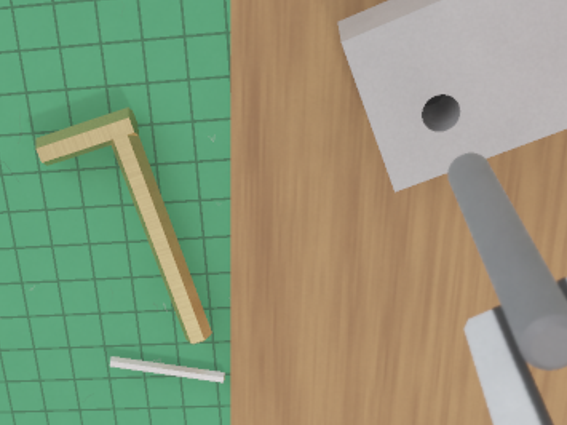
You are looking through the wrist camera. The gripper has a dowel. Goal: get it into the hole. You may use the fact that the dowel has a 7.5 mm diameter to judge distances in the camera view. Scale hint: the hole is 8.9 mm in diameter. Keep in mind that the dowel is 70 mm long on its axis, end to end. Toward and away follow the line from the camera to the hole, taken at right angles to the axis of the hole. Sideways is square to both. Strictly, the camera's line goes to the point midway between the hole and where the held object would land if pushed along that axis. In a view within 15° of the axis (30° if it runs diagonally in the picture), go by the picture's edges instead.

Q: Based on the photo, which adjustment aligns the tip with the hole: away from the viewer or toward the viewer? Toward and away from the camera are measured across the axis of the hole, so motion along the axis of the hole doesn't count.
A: away
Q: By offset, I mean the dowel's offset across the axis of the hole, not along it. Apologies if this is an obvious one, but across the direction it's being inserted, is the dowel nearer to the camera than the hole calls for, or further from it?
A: nearer
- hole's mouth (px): (441, 113)
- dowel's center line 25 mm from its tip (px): (491, 218)
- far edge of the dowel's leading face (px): (474, 183)
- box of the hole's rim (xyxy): [421, 94, 460, 131]
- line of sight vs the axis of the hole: 16 degrees
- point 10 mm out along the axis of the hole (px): (446, 124)
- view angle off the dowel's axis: 19 degrees
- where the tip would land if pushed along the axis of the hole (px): (432, 98)
